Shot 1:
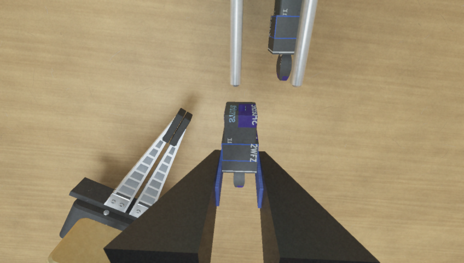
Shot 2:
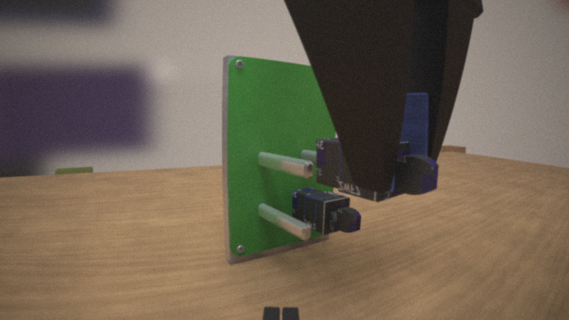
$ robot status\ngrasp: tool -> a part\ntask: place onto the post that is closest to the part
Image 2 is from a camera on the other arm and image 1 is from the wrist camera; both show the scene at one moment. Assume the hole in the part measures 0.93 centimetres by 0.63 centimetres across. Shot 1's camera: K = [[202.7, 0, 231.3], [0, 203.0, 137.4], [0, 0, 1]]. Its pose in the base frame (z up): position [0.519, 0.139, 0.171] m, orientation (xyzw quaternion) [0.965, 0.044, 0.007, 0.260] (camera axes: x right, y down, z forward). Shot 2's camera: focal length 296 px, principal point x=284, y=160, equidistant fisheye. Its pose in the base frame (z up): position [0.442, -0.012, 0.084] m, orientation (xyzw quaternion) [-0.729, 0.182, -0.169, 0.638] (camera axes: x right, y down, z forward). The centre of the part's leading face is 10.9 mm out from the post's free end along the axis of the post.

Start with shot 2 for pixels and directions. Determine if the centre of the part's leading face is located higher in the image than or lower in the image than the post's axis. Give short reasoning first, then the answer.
Leading end at x=330, y=159, post at x=310, y=170
Gap along the axis ≈ 10.9 mm
Pushed straight on, it lands at x=315, y=157
Its miss has a component of 13.7 px toward the top of the picture
Scale that way ≈ 2.01 px/mm
Offset = 13.7 / 2.01 = 6.8 mm
So: higher

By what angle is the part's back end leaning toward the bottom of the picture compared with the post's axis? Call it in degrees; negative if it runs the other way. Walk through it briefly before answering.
Leading end at x=330, y=159
50 mm back along its center line: x=423, y=175
If it were straight, that would be at x=423, y=176
The difference has a component of 0.5 px toward the top of the picture
At about 2.82 px/mm, that's 0.5 / 2.82 = 0.2 mm
Its back end leans asin(0.2 / 50) = 0° that way
So: 0

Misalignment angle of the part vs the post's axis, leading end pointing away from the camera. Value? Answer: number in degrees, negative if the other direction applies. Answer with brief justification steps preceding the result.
Leading end at x=330, y=159
50 mm back along its center line: x=423, y=175
If it were straight, that would be at x=423, y=176
The difference has a component of 0.5 px further from the camera
At about 1.32 px/mm, that's 0.5 / 1.32 = 0.4 mm
Its back end leans asin(0.4 / 50) = 0° that way
So: 0

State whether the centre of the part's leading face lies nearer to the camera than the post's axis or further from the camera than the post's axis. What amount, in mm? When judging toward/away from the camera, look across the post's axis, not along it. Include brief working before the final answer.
Shot 2: leading end at x=330, y=159, post at x=310, y=170
Shot 1: leading end at x=240, y=108, post at x=235, y=85
Let g be the gap along the axis, d the offset away from shot 2's camera, and s the offset downward in shot 2
s ≈ -6.8 mm
In shot 2 it looks 8.1 mm out along the axis: 0.64 g + 0.77 d + 0.03 s = 8.1
In shot 1 it looks 12.2 mm out along the axis: 0.96 g - 0.06 d - 0.26 s = 12.2
Solving: g = 11.0 mm, d = 1.7 mm
So: further, 1.7 mm

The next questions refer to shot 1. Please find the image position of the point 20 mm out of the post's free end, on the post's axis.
x=234, y=118

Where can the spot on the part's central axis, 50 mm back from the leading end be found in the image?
x=239, y=177

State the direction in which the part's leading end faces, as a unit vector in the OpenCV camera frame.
[0.00, -0.87, -0.50]

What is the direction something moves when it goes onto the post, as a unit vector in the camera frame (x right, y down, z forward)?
[0.01, -0.86, -0.50]

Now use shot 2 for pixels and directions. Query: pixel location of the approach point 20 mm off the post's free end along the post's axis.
x=338, y=176

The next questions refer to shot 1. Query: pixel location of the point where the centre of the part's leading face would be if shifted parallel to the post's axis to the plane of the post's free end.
x=241, y=88
